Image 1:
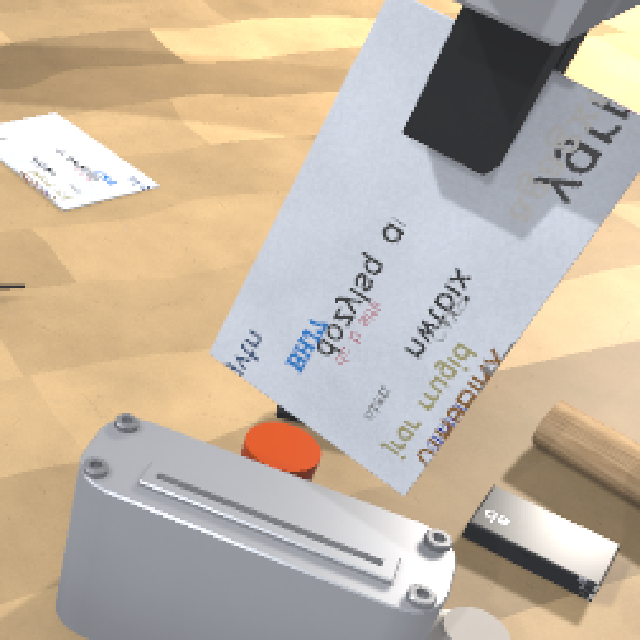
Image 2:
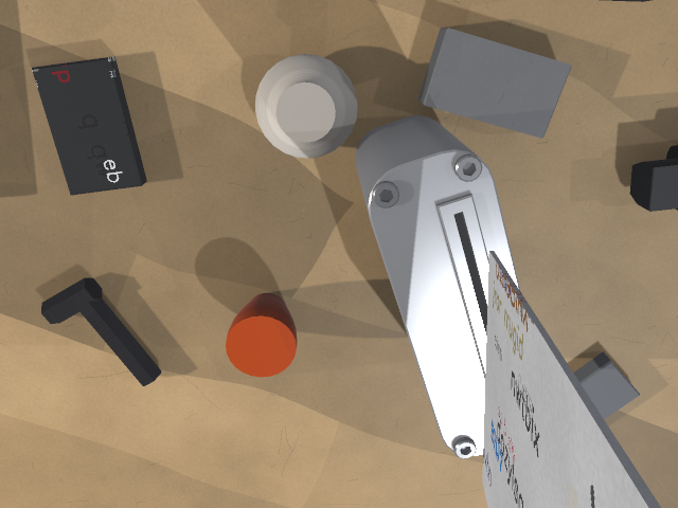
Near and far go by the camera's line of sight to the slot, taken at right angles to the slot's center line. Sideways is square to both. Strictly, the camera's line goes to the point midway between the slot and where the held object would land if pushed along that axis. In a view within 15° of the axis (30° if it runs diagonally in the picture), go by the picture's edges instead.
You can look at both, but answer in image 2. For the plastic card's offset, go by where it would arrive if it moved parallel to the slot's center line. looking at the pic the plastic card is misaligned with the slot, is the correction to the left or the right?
to the right

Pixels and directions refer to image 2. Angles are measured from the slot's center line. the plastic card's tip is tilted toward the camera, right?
no

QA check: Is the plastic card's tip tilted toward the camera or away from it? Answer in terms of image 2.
The tip is tilted 11° away from the camera.

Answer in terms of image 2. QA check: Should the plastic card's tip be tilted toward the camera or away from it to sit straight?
The tip should be tilted 11° toward the camera.

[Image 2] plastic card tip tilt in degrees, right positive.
3

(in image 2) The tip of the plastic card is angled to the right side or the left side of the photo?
It is angled to the right side.

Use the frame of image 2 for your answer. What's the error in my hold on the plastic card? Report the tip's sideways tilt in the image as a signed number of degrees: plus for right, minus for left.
3°

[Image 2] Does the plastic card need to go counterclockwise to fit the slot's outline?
Yes
